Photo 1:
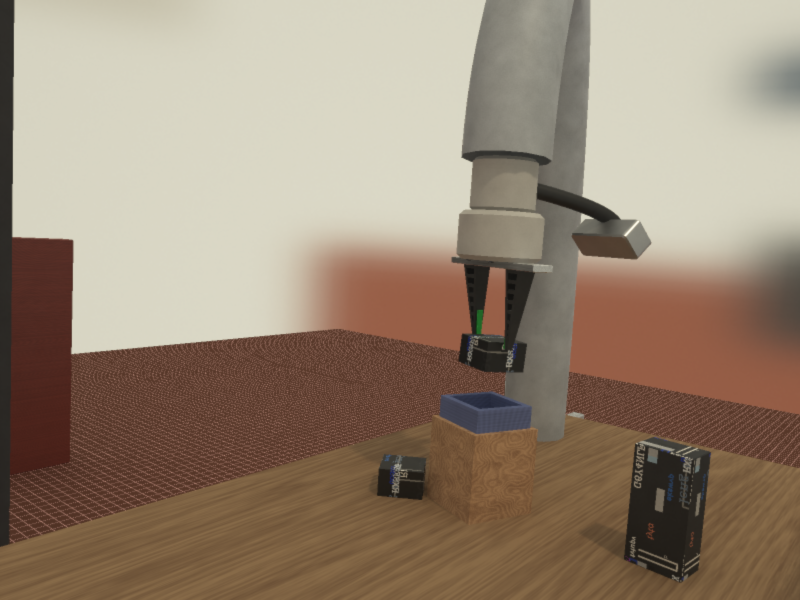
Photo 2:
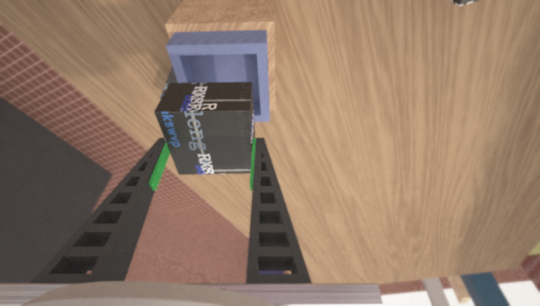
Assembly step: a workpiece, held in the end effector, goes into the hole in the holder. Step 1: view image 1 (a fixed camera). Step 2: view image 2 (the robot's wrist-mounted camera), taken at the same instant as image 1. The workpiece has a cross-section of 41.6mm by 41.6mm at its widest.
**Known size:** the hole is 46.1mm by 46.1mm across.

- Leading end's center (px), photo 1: (490, 367)
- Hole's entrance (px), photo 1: (485, 400)
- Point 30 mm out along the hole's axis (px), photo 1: (488, 367)
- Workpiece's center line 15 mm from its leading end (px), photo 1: (492, 350)
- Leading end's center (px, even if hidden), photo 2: (217, 115)
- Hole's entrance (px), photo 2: (224, 88)
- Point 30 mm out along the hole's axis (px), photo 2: (217, 117)
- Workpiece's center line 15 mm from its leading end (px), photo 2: (213, 132)
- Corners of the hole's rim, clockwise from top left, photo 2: (179, 55), (256, 53), (261, 115), (197, 116)
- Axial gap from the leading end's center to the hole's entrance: 30.5 mm
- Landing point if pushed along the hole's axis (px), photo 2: (224, 85)
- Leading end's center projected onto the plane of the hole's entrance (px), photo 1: (487, 400)
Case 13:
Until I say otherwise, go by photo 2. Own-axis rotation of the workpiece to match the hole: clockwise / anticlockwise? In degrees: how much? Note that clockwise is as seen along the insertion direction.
1° anticlockwise
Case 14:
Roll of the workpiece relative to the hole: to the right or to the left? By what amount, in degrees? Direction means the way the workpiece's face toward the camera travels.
1° right
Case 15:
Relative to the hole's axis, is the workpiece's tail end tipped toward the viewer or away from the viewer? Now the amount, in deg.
3° toward
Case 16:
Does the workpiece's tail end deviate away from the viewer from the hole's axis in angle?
No
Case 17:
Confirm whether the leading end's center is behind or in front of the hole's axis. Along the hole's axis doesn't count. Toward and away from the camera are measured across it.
In front
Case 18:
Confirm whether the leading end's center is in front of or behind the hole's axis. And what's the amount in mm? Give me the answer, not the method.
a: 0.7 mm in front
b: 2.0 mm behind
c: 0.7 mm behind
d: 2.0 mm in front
d
